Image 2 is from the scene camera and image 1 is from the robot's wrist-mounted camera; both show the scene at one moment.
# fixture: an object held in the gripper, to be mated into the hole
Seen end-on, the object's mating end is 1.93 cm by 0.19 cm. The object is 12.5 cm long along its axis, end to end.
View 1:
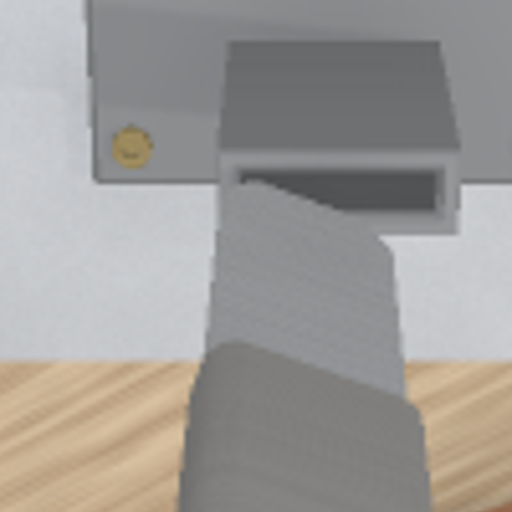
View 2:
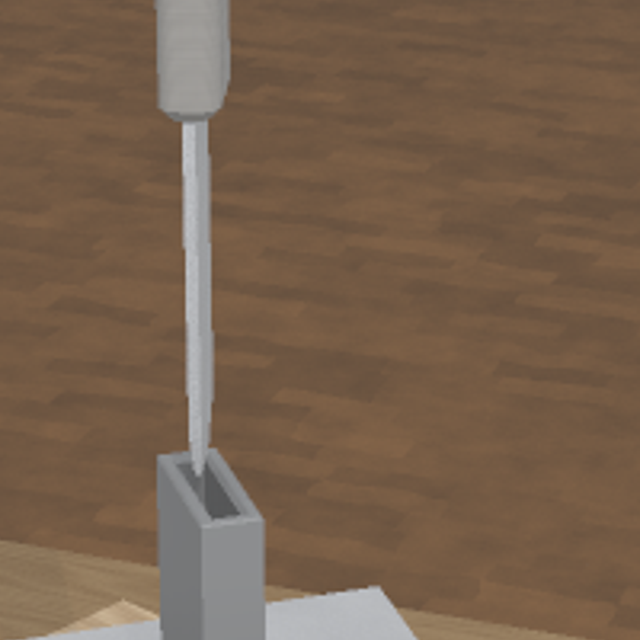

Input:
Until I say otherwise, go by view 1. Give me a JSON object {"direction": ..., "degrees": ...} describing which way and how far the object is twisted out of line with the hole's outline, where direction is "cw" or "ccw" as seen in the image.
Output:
{"direction": "cw", "degrees": 21}
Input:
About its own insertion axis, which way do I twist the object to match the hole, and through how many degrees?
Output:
Counterclockwise, through 21 degrees.
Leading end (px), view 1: (306, 203)
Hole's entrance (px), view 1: (338, 195)
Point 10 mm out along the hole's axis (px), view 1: (339, 223)
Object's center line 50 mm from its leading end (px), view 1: (306, 373)
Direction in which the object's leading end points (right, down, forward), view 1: [0.00, -0.51, 0.86]
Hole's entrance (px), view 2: (208, 485)
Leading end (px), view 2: (202, 459)
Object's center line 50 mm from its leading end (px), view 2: (196, 155)
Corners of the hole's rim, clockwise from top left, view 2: (176, 458), (204, 455), (242, 512), (213, 516)
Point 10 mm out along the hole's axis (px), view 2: (207, 426)
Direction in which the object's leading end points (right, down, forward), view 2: [-0.01, 0.93, 0.37]
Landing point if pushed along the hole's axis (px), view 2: (202, 475)
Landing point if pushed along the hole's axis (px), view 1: (306, 195)
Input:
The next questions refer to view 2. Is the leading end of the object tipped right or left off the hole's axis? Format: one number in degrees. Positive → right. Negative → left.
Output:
0
